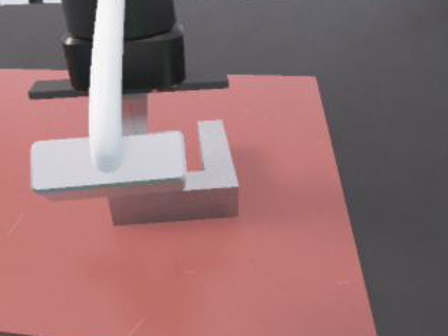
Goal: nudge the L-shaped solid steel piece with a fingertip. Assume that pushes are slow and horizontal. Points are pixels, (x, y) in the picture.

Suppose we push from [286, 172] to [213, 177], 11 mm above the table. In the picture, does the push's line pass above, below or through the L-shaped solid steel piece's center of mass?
Through it

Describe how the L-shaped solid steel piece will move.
It slides along with almost no turn.
